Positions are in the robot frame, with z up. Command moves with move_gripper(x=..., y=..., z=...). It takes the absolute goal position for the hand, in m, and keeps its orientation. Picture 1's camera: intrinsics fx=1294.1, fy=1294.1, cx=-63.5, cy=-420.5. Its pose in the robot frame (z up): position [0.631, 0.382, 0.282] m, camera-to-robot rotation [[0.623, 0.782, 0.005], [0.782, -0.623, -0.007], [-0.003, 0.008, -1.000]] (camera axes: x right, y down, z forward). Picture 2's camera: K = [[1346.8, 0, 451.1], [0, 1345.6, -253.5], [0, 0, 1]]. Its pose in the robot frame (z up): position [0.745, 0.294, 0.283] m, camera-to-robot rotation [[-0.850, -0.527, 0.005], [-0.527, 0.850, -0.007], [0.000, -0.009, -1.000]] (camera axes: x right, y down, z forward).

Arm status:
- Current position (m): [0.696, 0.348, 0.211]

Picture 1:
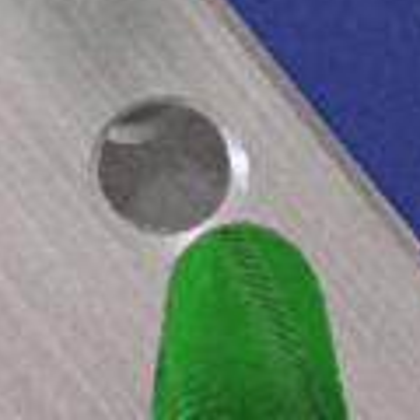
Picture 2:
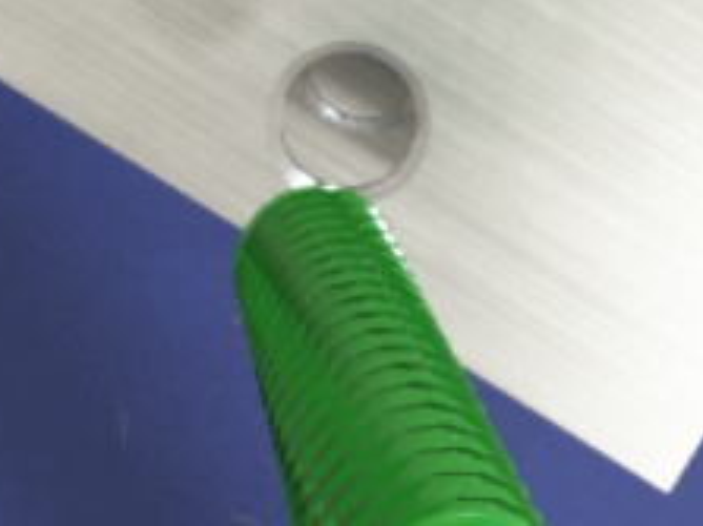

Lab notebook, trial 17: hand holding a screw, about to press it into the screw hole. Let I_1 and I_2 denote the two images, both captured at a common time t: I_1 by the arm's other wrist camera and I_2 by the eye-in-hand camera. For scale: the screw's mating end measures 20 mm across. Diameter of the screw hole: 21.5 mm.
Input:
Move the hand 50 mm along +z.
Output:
move_gripper(x=0.696, y=0.348, z=0.261)

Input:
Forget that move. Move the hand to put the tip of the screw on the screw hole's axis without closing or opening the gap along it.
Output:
move_gripper(x=0.698, y=0.344, z=0.211)
